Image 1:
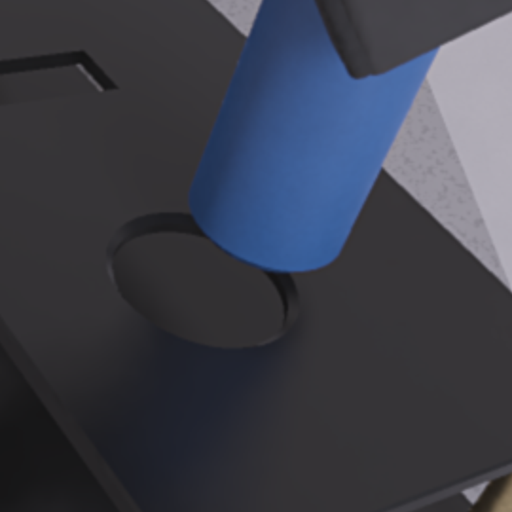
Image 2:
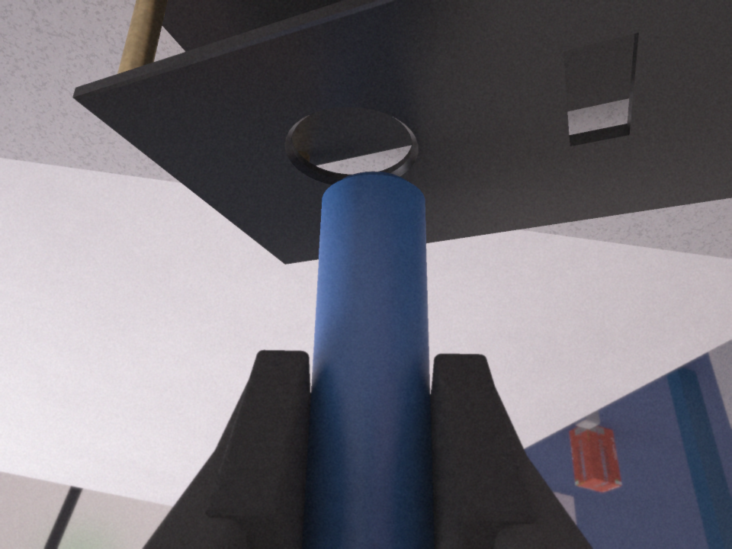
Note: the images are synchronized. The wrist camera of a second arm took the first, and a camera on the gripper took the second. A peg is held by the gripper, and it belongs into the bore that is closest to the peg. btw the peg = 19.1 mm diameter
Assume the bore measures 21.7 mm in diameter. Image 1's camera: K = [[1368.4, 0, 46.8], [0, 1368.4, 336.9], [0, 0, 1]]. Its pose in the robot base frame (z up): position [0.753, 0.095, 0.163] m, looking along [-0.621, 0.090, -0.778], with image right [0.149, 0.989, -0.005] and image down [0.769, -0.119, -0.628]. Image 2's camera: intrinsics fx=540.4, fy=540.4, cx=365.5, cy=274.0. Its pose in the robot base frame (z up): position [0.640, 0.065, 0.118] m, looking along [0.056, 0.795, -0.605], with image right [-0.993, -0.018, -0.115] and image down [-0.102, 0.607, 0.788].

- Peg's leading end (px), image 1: (260, 229)
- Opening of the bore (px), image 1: (203, 276)
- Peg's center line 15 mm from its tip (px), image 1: (304, 127)
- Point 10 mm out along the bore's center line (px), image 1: (230, 211)
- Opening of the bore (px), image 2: (351, 151)
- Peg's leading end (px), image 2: (373, 194)
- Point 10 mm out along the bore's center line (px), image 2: (350, 200)
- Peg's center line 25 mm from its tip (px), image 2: (371, 321)
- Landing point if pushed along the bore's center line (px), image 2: (374, 173)
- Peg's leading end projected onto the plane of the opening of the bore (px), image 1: (247, 257)
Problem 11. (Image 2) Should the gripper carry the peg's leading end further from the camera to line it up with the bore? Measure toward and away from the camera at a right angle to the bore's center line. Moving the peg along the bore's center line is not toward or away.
No
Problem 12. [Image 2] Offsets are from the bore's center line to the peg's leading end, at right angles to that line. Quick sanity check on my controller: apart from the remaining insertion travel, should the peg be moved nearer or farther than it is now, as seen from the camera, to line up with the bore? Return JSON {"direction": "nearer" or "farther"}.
{"direction": "nearer"}
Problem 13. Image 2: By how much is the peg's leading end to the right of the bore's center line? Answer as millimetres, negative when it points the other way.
4.2
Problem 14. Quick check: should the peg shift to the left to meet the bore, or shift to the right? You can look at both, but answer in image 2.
It should shift to the left.
